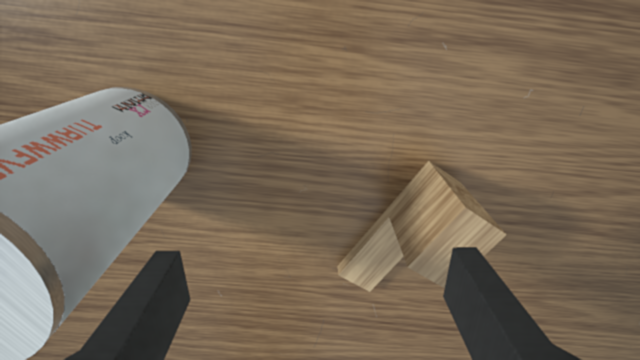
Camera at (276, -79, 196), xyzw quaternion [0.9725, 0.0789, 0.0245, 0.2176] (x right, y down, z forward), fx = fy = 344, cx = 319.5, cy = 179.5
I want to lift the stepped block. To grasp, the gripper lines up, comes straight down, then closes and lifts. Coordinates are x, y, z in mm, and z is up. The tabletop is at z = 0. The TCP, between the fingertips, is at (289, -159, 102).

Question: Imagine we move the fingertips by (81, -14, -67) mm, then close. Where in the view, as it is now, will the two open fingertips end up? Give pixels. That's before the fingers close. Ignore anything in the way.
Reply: (374, 232) and (536, 230)

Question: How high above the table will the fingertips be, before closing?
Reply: 35 mm

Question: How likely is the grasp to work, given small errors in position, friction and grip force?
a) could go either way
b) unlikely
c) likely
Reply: c
